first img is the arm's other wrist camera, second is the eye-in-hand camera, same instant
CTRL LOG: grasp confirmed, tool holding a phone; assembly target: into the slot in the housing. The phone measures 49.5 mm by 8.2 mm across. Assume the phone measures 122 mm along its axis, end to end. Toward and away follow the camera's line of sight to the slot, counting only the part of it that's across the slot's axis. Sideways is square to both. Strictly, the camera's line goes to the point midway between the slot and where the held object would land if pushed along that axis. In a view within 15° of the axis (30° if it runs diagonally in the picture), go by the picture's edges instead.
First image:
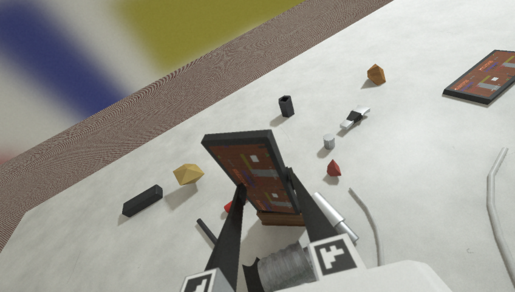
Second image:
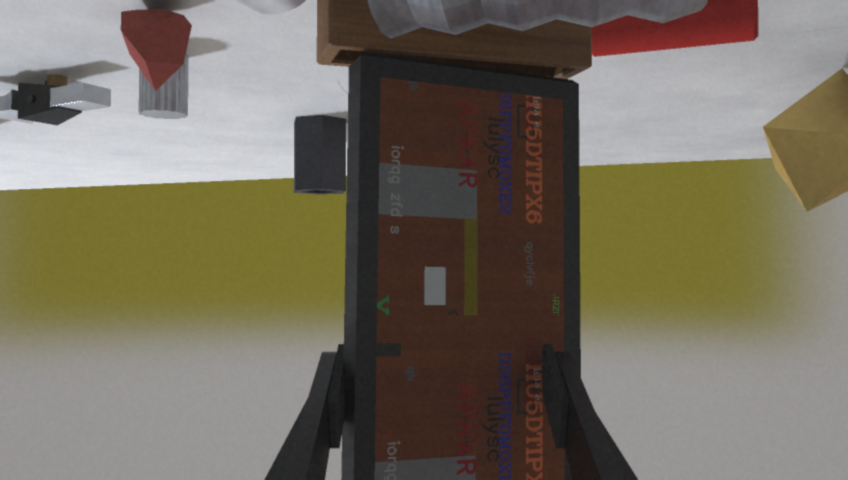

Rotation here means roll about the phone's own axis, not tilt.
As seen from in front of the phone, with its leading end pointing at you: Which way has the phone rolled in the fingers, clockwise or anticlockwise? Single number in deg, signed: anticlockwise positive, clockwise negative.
22
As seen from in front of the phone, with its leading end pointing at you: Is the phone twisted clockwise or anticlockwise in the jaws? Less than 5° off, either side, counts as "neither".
anticlockwise
